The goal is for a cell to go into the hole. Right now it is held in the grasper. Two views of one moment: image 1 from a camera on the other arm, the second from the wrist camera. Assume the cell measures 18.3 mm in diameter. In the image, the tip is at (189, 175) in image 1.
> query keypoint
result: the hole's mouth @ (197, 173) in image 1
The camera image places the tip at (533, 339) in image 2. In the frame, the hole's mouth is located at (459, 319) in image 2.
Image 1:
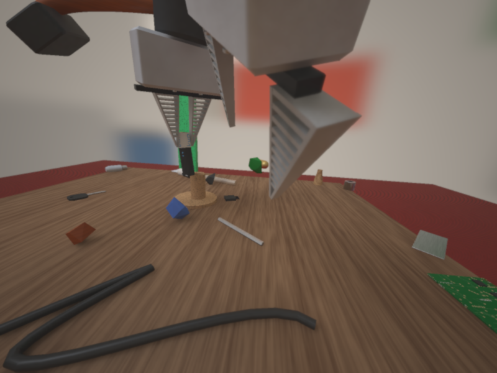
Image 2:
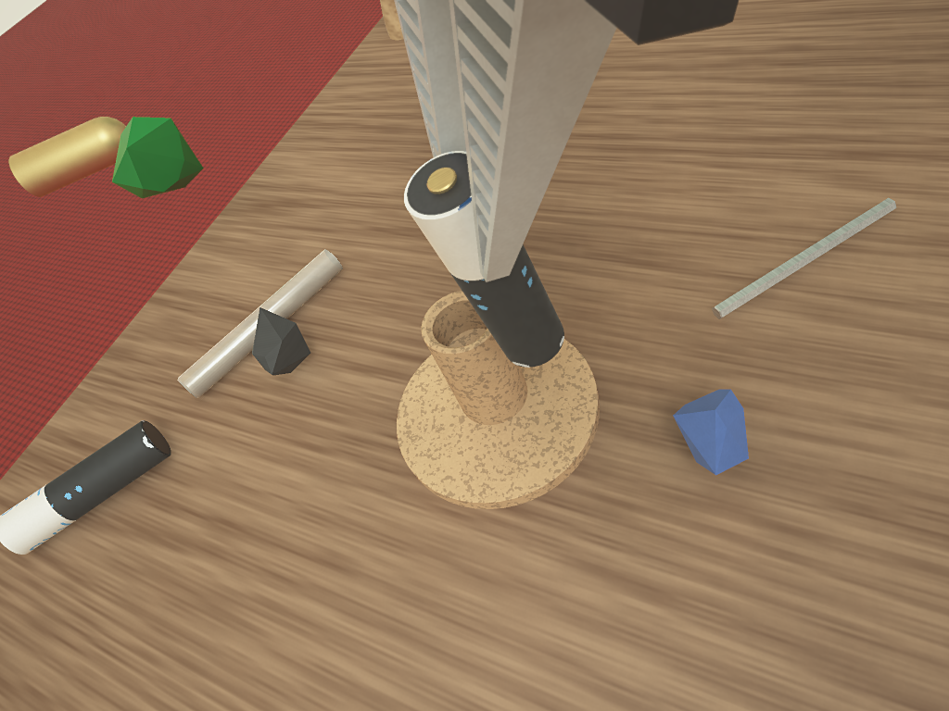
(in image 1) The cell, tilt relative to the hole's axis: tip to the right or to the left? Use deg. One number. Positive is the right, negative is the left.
5.8
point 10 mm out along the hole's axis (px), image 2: (449, 299)
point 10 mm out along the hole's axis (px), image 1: (197, 167)
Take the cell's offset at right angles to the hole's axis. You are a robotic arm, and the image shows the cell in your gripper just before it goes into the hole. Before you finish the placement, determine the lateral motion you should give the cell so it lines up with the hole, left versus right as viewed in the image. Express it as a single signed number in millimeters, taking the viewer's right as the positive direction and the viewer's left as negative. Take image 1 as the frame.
+14 mm
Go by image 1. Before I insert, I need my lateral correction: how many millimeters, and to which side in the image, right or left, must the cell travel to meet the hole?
14 mm, right
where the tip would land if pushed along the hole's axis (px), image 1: (189, 176)
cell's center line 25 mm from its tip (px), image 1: (186, 159)
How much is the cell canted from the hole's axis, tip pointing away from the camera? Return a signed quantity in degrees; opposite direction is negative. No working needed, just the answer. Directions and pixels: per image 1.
-5.6
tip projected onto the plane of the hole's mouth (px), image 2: (535, 344)
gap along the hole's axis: 3 mm
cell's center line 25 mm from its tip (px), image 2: (505, 291)
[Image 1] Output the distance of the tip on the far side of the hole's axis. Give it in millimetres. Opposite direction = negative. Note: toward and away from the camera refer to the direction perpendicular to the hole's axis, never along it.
-24
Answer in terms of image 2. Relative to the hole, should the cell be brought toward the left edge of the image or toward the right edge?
It should be brought toward the left edge.
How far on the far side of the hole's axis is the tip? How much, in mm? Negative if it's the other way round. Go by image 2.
-20
